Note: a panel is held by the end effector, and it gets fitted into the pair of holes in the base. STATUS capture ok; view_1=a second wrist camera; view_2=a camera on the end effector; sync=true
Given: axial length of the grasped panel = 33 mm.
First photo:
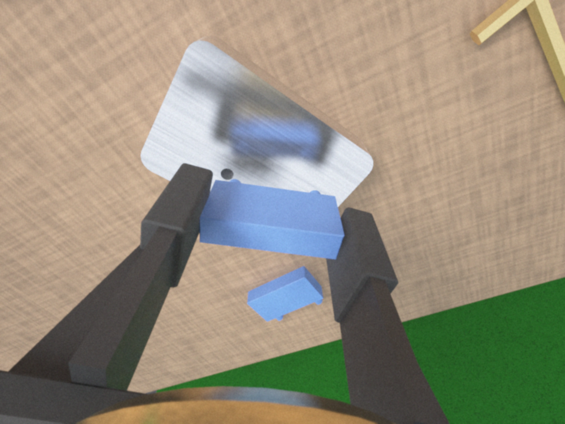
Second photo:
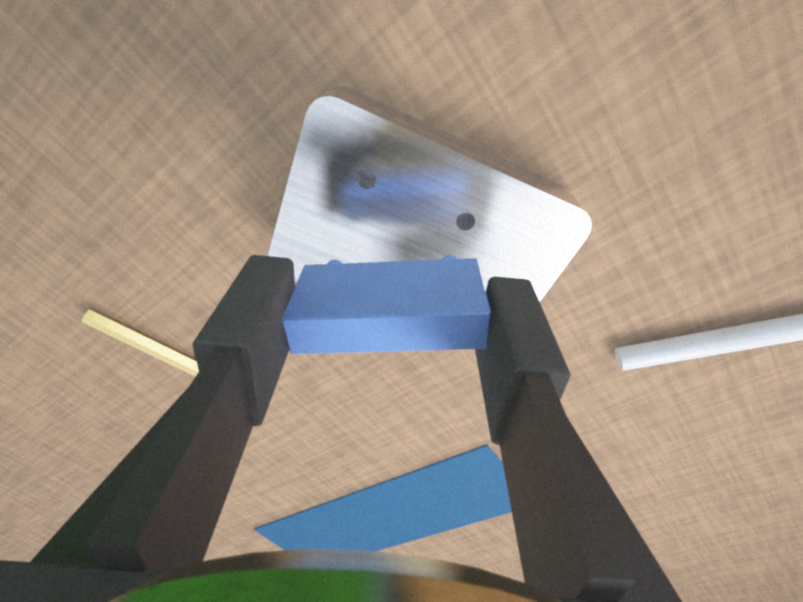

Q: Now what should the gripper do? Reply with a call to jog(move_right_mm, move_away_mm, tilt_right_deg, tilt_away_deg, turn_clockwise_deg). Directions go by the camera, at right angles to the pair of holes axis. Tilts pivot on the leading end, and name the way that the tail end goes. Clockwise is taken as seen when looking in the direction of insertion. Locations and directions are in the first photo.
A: jog(-7.7, 11.8, 2, 1, 26)
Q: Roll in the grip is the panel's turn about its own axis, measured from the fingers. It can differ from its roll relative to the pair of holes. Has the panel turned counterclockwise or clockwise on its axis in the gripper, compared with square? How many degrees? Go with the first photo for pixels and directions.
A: Counterclockwise, 8 degrees
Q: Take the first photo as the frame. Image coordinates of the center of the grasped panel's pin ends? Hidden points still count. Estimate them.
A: (275,189)
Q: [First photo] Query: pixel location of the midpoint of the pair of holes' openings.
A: (257,191)
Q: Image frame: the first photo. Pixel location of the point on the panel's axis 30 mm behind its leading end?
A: (271,234)
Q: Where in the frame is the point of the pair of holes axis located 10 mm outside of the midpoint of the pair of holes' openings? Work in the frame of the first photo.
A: (256,202)
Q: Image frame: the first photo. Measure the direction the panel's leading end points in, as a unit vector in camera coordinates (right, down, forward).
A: [0.02, -0.56, 0.83]
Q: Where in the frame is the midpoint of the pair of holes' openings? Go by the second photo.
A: (417,200)
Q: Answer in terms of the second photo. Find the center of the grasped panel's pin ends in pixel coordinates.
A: (392,264)
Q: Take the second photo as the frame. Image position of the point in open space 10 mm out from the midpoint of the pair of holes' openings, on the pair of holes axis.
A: (415,213)
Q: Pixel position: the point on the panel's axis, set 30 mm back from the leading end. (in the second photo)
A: (386,328)
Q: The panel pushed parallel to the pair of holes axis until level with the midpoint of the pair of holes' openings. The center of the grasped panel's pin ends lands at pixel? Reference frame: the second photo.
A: (396,238)
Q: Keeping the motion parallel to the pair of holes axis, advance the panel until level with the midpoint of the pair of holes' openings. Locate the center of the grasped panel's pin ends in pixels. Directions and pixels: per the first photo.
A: (275,170)
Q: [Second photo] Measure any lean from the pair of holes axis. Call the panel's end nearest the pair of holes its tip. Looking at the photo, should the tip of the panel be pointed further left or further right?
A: It should be pointed further right.
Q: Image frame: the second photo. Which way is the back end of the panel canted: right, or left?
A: It's canted right.
